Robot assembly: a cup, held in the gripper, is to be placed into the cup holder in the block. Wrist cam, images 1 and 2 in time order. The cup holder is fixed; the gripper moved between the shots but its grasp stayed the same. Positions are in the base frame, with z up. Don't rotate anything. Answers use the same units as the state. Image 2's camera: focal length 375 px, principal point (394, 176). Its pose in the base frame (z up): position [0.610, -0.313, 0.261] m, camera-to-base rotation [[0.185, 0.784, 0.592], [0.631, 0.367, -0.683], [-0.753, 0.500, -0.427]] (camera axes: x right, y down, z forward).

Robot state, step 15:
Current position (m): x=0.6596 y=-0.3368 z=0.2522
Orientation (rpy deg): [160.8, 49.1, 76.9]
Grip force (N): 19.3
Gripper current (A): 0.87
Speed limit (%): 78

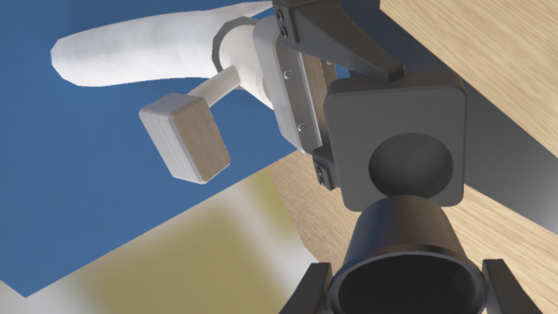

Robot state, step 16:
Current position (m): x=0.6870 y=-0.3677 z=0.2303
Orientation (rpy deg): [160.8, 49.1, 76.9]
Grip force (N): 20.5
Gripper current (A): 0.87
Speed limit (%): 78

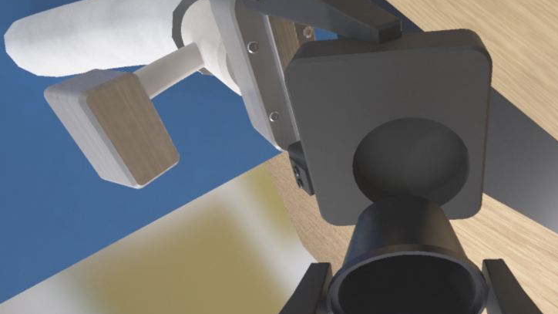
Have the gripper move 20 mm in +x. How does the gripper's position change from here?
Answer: x=0.0200 y=0.0000 z=0.0000
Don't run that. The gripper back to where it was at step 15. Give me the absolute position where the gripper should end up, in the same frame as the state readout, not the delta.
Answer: x=0.6596 y=-0.3368 z=0.2522
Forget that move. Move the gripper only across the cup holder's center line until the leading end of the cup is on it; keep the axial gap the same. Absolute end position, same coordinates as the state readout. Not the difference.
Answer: x=0.6826 y=-0.3651 z=0.2273
